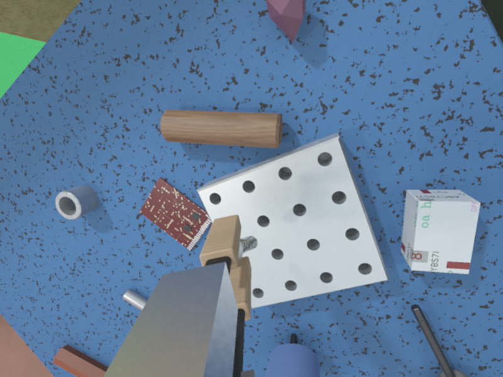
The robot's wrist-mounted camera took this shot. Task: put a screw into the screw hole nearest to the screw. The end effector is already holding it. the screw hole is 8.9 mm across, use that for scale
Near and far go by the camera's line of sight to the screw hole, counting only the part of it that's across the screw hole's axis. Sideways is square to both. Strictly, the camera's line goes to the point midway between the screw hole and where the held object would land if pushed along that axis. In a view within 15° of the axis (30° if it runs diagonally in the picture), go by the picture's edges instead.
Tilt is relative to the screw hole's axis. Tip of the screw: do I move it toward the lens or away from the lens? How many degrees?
Toward the lens, 14°
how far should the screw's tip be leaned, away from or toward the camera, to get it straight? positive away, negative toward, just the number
-14°
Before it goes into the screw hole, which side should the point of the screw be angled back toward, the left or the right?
It should be angled back toward the left.
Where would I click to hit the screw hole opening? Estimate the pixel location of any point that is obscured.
x=263, y=221
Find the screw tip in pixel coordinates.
x=251, y=242
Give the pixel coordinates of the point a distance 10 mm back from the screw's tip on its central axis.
x=245, y=244
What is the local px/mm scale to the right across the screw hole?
1.5
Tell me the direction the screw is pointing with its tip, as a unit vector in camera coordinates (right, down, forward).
[0.35, 0.06, 0.94]
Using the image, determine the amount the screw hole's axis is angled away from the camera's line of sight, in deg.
25
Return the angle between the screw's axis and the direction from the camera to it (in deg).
22
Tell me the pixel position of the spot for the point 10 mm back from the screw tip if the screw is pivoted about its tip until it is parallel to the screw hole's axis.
x=247, y=250
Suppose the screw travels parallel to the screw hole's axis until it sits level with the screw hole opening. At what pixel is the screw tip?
x=262, y=221
